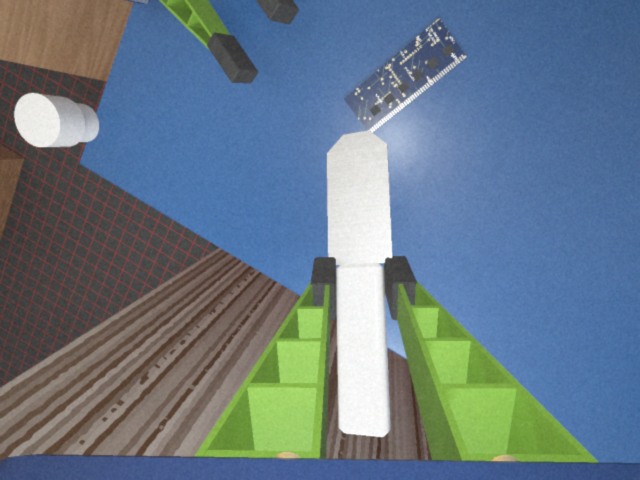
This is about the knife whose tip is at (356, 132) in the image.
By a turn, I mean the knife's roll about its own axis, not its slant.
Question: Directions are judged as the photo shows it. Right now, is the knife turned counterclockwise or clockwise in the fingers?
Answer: Counterclockwise
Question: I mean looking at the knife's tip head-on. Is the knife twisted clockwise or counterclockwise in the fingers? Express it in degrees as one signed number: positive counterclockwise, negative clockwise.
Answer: -17
